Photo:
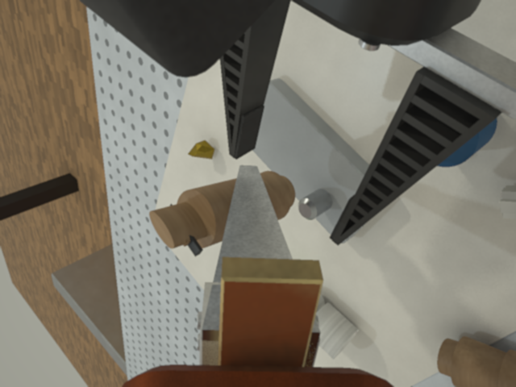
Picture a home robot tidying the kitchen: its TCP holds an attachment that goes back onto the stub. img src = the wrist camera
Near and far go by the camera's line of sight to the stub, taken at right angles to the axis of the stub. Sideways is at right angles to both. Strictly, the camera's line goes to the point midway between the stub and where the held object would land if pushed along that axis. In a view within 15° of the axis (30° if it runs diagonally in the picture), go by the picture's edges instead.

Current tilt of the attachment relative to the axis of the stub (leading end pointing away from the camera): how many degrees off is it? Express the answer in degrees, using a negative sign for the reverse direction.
+9
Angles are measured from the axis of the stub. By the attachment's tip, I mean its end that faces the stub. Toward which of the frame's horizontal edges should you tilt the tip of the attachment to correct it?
Toward the top edge
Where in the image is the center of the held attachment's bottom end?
[281, 192]
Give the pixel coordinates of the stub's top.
[304, 210]
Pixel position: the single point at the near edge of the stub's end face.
[309, 208]
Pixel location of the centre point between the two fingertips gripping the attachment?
[246, 196]
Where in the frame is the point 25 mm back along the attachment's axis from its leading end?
[247, 203]
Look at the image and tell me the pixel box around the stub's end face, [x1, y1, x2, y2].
[298, 203, 311, 218]
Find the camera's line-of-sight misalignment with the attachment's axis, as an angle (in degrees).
40
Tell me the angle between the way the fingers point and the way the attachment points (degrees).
47
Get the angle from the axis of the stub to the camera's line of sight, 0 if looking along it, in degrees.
47
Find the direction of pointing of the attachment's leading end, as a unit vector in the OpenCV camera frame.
[0.67, -0.19, 0.72]
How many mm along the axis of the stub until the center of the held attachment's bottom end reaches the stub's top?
13 mm
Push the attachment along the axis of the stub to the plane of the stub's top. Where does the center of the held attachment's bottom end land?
[297, 183]
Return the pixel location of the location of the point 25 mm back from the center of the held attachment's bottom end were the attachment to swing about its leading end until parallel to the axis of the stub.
[246, 212]
